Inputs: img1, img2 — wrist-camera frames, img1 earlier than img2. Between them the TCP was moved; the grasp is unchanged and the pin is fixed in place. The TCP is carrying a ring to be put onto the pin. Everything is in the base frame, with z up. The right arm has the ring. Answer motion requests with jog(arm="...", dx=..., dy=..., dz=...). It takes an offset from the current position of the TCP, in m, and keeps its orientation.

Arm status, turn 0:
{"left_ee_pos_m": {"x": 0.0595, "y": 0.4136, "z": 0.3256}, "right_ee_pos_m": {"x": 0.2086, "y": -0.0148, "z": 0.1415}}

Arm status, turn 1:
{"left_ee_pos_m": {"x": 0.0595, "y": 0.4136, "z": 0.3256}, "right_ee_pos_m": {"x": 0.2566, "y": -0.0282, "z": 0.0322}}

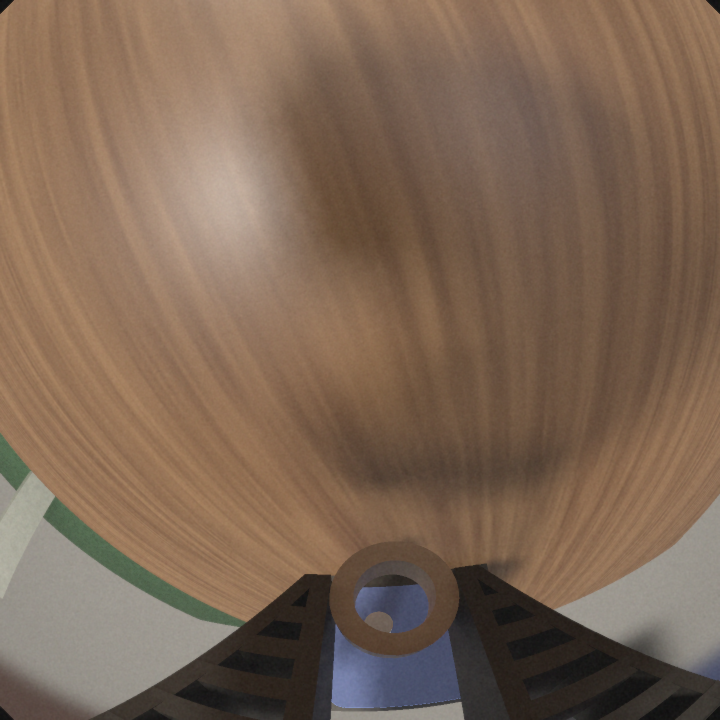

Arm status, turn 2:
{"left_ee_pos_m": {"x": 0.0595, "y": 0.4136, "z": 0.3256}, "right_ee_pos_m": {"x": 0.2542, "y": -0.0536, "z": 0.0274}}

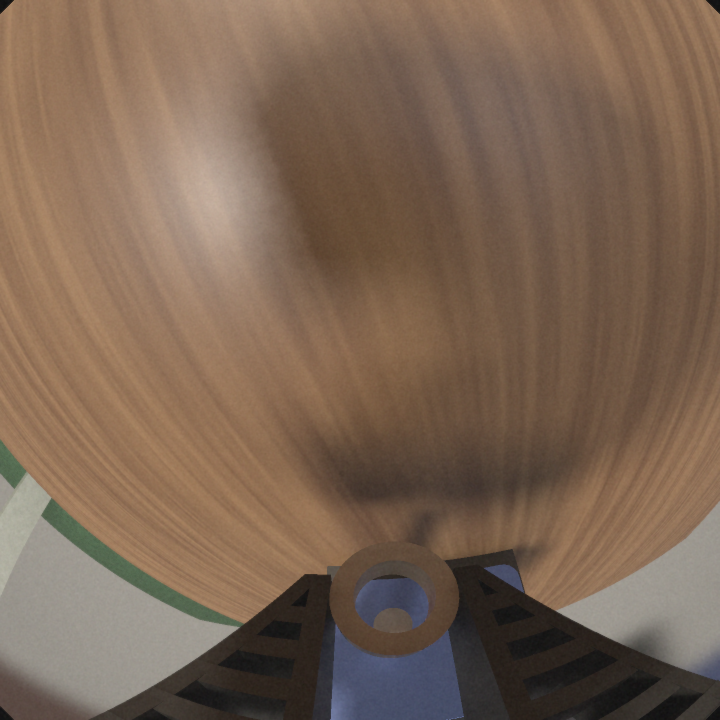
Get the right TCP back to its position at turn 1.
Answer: jog(arm="right", dx=0.0024, dy=0.0254, dz=0.0048)
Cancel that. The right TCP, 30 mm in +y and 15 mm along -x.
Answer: jog(arm="right", dx=-0.0150, dy=0.0300, dz=0.0000)
